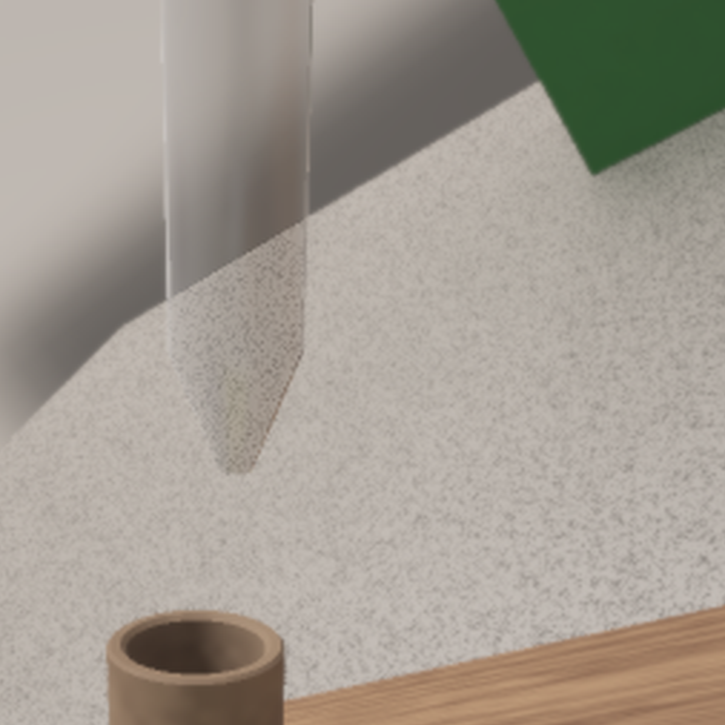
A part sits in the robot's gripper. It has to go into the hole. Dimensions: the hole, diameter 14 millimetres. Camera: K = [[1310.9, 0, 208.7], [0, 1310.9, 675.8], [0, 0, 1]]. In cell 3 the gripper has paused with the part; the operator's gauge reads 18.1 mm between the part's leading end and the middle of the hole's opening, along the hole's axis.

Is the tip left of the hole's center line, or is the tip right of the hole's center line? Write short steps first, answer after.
Tip at (235, 470), hole at (195, 642)
Gap along the axis ≈ 18.1 mm
Pushed straight in, it lands at (234, 647)
Its miss has a component of 38.3 px right
Scale that way ≈ 10.03 px/mm
Offset = 38.3 / 10.03 = 3.8 mm
Answer: Right
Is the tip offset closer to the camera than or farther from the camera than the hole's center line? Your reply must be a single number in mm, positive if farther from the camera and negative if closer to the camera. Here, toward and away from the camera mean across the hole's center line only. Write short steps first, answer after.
Tip at (235, 470), hole at (195, 642)
Gap along the axis ≈ 18.1 mm
Pushed straight in, it lands at (234, 647)
Its miss has a component of 4.8 px closer to the camera
Scale that way ≈ 4.08 px/mm
Offset = 4.8 / 4.08 = 1.2 mm
Answer: -1.2
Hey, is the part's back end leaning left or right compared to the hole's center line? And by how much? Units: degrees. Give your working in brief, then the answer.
Tip at (235, 470)
30 mm back along its center line: (236, 121)
If it were straight, that would be at (238, 121)
The difference has a component of 1.9 px left
At about 11.96 px/mm, that's 1.9 / 11.96 = 0.2 mm
Its back end leans asin(0.2 / 30) = 0° that way
Answer: 0°
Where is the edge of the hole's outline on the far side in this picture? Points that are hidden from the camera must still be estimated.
(196, 615)
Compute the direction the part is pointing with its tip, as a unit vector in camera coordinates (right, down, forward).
[0.01, 0.91, 0.42]
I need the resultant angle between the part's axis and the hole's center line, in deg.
0°
